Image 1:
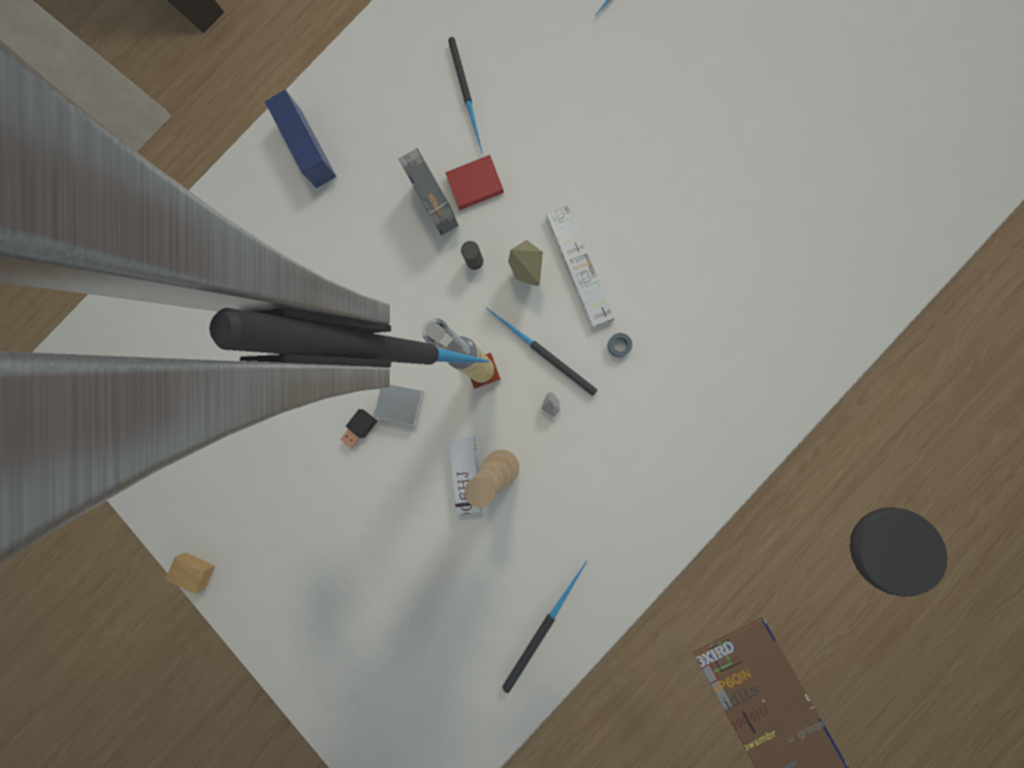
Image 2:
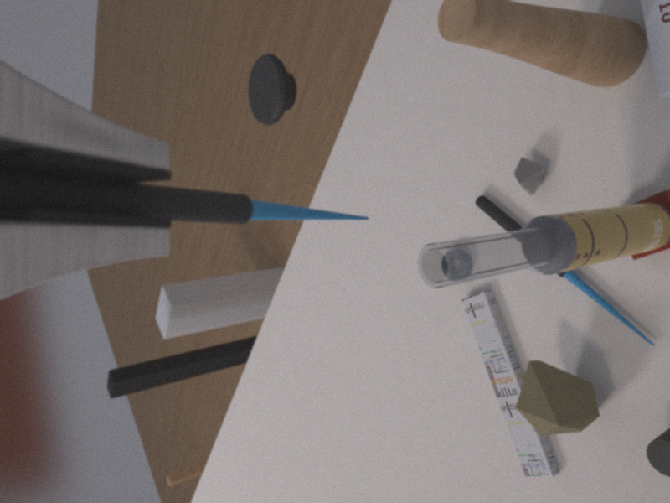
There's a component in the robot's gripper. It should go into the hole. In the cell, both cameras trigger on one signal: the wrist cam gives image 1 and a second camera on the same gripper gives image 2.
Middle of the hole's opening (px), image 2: (434, 265)
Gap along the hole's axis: 1.4 mm

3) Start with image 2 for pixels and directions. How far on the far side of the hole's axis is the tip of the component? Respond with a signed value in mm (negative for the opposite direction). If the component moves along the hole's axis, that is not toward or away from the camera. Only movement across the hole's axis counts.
25.2

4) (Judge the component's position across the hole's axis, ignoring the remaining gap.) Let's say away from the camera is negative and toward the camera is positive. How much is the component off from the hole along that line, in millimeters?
-25.2 mm
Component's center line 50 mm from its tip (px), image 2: (250, 209)
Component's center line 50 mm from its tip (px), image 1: (433, 354)
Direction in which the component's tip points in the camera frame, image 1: [0.32, -0.01, 0.95]
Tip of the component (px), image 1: (488, 361)
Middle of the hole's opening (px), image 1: (435, 331)

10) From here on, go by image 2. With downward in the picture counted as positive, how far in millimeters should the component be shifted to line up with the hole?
+17.0 mm
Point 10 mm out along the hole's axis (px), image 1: (429, 326)

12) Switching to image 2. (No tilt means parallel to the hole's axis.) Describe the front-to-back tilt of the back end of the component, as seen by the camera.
Leaning toward the camera

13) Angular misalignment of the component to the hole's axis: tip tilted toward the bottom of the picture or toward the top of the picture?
Down

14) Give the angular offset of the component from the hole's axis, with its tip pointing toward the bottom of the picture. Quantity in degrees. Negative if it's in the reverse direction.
5
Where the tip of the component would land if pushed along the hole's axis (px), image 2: (370, 218)
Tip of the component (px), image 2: (367, 218)
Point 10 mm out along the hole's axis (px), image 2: (409, 270)
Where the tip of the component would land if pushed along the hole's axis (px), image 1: (489, 362)
